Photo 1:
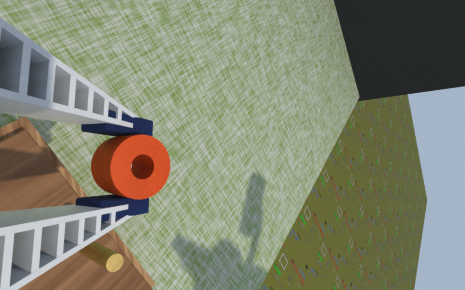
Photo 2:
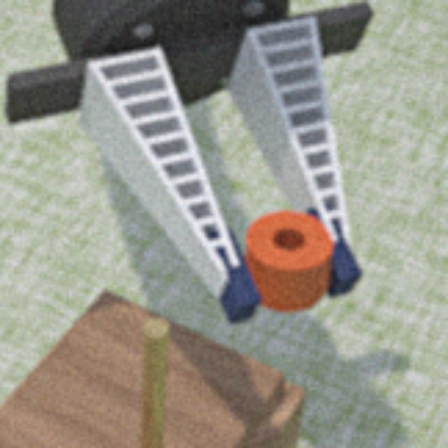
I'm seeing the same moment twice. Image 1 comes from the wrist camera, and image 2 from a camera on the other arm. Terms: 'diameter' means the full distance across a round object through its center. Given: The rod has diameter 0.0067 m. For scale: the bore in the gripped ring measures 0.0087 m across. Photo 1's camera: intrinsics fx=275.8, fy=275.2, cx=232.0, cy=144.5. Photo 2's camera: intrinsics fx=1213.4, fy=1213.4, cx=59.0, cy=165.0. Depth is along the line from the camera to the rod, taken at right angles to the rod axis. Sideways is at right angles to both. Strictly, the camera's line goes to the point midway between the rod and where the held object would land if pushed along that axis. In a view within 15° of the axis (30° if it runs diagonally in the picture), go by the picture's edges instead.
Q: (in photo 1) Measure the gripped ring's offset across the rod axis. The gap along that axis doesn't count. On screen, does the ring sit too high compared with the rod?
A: Yes
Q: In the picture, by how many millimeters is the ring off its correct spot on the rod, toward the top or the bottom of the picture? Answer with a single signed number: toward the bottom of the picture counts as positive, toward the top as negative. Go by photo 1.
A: -34.5 mm
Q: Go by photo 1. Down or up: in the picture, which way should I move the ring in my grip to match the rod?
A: down
